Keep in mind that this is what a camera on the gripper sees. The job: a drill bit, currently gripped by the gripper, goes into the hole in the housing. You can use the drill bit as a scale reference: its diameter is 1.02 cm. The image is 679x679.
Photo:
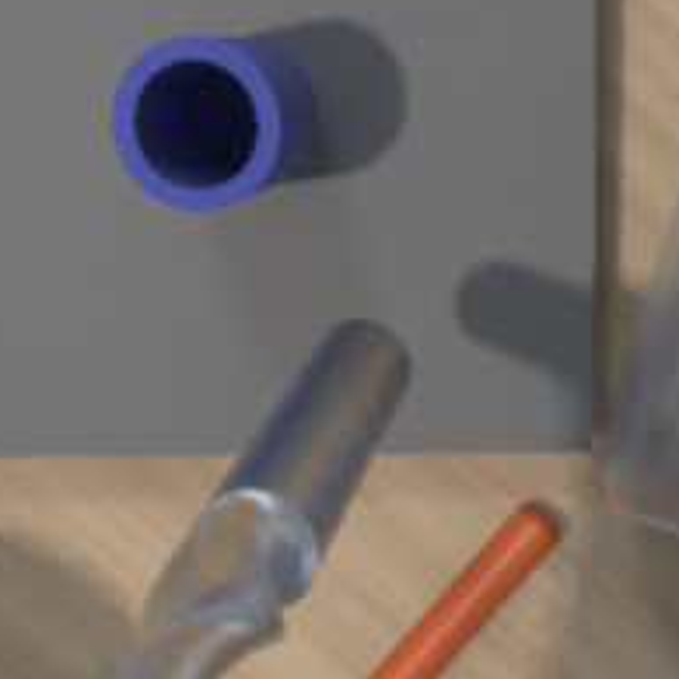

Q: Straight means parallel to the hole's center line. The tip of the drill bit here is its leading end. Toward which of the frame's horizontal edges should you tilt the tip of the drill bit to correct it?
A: Toward the bottom edge
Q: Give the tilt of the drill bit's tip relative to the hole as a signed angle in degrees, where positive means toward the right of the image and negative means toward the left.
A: +4.5°
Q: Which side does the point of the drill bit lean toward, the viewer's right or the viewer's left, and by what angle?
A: The viewer's right, 4.5°
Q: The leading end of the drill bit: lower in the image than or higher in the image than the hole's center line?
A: lower
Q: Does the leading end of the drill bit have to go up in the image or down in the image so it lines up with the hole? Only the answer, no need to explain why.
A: up
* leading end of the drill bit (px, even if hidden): (363, 365)
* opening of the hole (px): (195, 125)
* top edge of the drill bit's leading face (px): (361, 326)
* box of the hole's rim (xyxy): [133, 59, 258, 189]
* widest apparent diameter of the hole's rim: 133 px
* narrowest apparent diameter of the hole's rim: 123 px
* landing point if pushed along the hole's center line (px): (368, 356)
